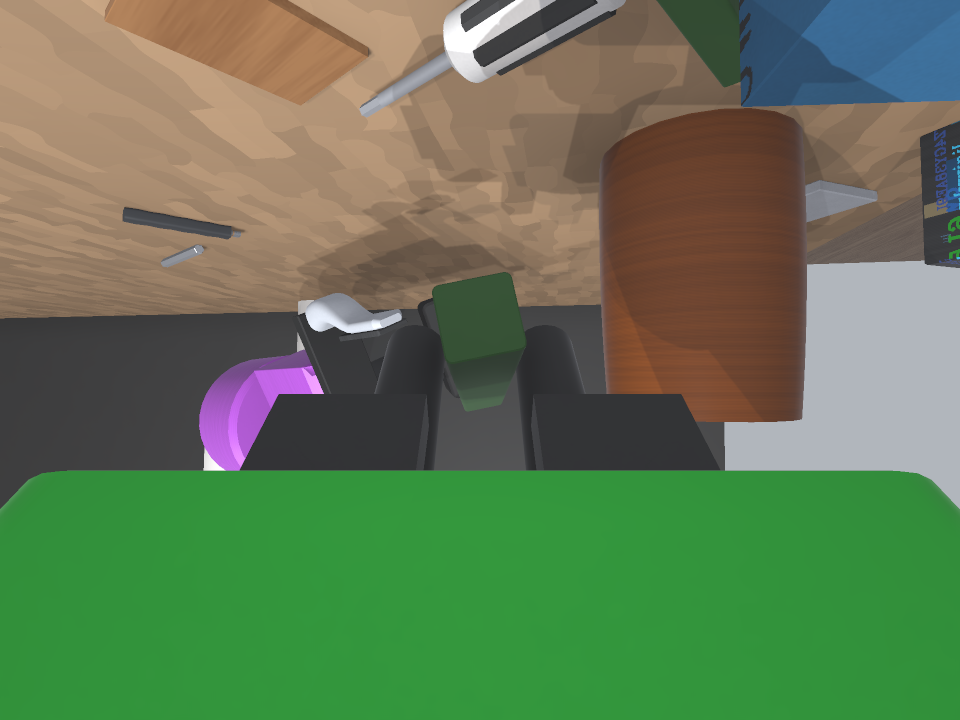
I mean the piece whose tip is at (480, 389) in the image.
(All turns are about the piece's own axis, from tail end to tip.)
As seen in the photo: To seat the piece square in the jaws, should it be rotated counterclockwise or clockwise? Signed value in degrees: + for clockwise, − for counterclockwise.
11.7

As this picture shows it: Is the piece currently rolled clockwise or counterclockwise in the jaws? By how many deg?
11.7° counterclockwise

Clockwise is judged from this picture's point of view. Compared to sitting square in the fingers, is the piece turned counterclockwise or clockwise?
Counterclockwise
